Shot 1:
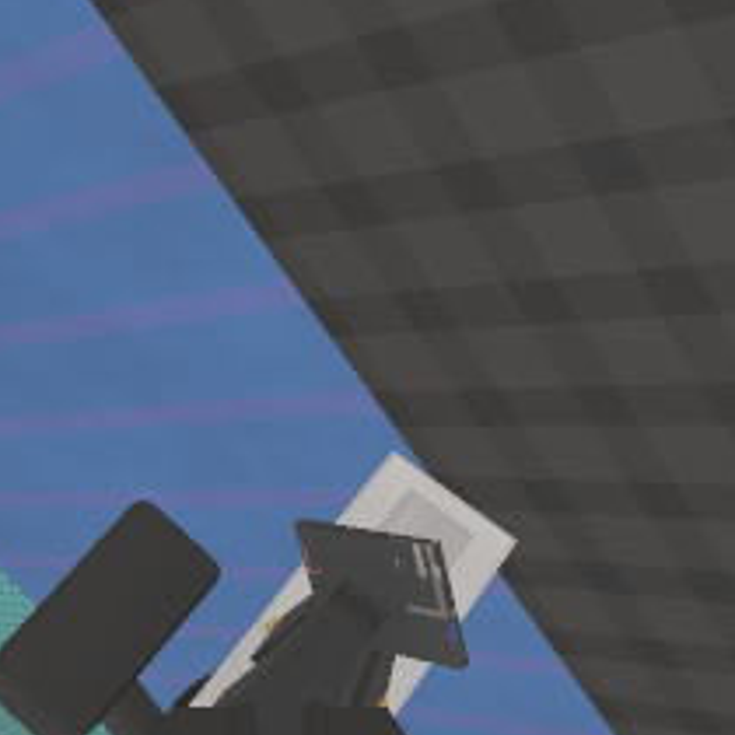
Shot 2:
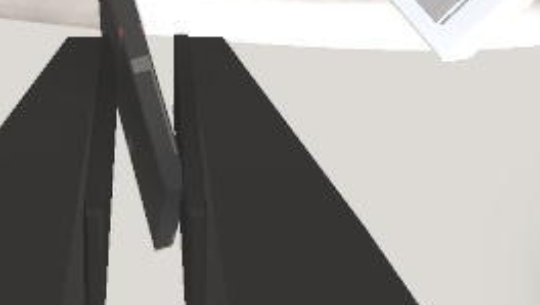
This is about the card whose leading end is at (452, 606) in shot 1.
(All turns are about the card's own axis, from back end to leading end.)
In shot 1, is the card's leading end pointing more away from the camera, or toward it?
toward

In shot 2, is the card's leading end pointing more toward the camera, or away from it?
away

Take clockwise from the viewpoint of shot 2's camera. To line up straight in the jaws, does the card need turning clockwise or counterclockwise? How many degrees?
clockwise, 16°
